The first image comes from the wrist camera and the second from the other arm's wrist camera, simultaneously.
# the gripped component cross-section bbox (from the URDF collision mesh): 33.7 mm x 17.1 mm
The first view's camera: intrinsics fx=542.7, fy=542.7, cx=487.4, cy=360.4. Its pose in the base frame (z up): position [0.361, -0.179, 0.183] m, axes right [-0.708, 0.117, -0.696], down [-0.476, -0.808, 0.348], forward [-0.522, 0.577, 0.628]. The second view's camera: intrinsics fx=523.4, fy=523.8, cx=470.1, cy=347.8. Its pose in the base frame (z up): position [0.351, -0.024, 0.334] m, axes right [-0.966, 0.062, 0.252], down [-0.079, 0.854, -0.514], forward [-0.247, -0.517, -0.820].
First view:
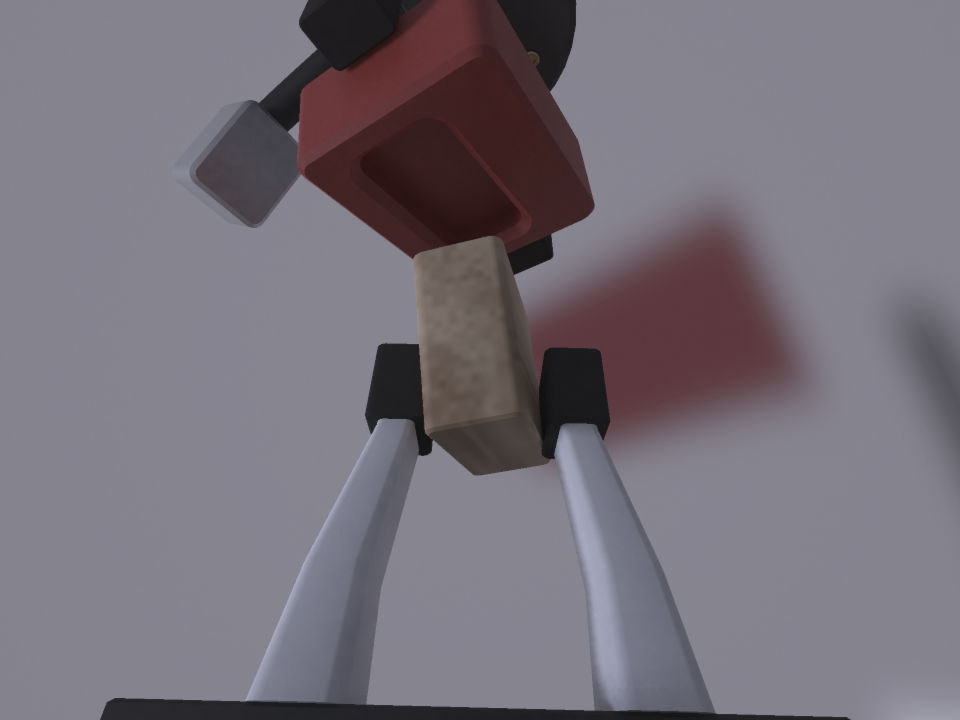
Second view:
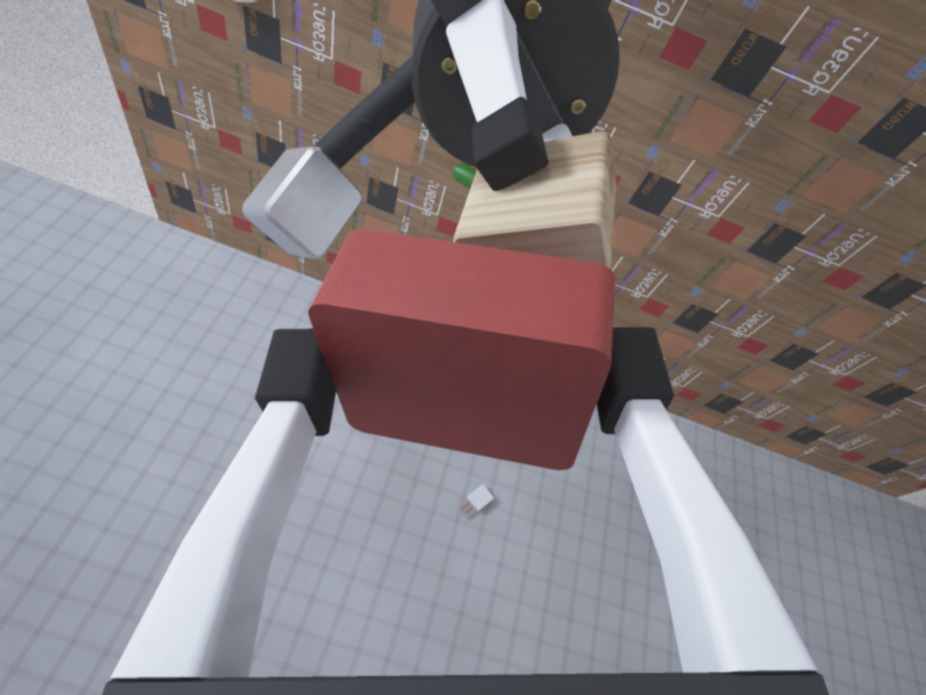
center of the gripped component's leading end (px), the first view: [476, 289]
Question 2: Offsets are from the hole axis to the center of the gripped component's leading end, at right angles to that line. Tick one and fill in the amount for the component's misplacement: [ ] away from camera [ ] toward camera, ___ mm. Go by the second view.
Toward camera, 1.6 mm
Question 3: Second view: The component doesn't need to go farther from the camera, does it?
Yes, it does.
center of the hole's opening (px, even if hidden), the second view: [477, 311]
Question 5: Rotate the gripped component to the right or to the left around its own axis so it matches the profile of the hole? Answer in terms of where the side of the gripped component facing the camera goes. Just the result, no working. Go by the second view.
right
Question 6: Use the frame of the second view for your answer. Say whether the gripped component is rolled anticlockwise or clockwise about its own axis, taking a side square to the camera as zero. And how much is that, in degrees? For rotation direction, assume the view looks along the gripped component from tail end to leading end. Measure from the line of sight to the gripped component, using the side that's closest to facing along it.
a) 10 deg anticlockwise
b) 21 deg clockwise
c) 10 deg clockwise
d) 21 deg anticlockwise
b
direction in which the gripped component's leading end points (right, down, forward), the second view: [-0.21, 0.78, -0.59]
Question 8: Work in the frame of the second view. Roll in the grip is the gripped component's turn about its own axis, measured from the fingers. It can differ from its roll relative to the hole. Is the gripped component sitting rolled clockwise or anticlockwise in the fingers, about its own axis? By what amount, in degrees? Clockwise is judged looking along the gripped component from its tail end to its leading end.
13 deg anticlockwise
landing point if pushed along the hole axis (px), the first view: [468, 224]
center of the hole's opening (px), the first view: [448, 201]
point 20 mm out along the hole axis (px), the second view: [494, 247]
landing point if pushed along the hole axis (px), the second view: [518, 315]
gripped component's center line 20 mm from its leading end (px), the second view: [541, 204]
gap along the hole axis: 17.4 mm
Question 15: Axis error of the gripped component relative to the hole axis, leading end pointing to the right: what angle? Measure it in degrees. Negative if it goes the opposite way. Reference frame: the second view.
0
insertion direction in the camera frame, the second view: [-0.21, 0.78, -0.59]
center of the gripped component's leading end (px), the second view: [530, 258]
